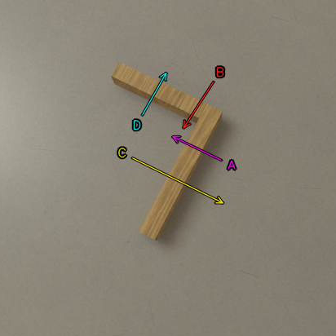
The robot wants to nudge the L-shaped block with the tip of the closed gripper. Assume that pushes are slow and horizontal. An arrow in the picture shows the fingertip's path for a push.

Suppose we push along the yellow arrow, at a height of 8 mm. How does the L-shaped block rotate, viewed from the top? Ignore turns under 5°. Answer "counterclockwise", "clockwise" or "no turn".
counterclockwise
